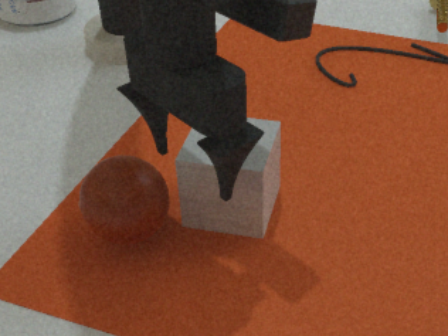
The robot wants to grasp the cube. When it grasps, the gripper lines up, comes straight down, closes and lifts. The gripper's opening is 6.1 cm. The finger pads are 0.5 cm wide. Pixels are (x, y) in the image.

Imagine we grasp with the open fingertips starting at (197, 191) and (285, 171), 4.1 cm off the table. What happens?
It slips out as the fingers close.
